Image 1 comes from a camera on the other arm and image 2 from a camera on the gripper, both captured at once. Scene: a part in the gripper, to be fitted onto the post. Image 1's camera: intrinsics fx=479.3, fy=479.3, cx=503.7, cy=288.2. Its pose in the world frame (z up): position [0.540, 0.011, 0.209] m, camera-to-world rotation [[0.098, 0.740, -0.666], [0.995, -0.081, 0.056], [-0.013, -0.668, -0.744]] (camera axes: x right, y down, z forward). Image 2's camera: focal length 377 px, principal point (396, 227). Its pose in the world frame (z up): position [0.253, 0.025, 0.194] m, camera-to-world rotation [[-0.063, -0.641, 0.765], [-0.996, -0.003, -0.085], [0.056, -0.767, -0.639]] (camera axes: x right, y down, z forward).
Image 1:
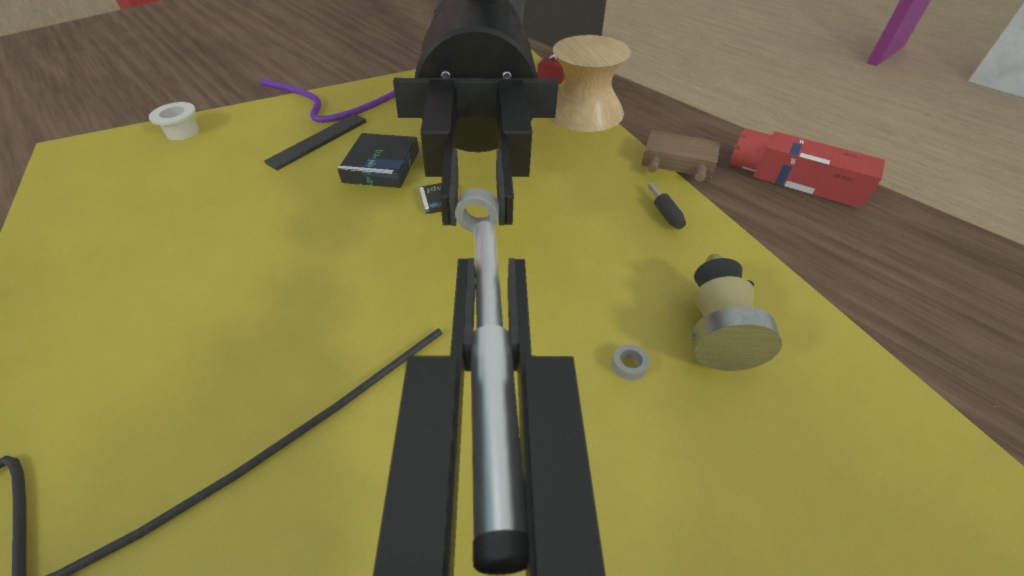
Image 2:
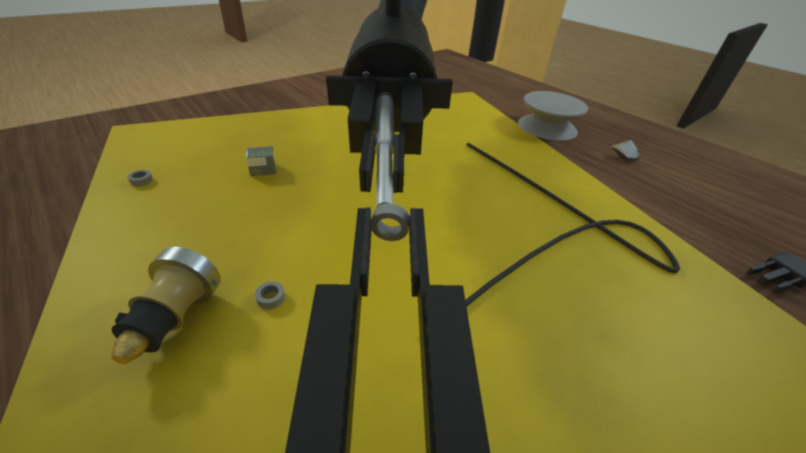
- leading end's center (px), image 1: (476, 216)
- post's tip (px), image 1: (484, 229)
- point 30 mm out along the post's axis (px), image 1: (482, 187)
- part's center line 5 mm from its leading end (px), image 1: (478, 209)
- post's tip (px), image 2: (384, 208)
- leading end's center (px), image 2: (391, 217)
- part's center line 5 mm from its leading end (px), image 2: (389, 224)
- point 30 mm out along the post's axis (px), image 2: (384, 254)
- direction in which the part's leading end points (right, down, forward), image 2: [0.14, -0.68, 0.72]
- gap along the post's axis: 8 mm
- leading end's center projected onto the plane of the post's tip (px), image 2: (391, 207)
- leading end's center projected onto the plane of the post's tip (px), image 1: (476, 227)
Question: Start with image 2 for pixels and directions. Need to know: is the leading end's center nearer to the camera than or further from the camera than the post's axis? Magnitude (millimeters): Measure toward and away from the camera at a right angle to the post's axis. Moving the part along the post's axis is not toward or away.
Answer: 1 mm nearer
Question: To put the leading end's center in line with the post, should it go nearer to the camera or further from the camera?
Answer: further
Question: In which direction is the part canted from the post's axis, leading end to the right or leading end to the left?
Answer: right
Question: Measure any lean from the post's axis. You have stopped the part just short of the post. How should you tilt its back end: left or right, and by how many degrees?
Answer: Right, 9.4°
